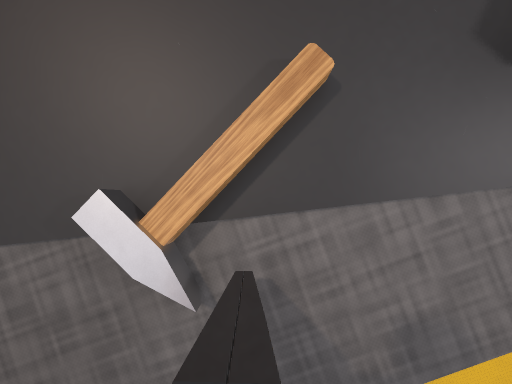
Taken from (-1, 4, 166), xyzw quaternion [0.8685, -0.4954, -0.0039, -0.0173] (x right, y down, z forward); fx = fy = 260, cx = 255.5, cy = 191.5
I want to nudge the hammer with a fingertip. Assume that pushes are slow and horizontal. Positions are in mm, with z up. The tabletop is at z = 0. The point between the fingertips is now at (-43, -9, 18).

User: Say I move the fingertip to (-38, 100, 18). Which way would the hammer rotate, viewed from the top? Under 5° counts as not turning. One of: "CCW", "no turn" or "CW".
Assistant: no turn
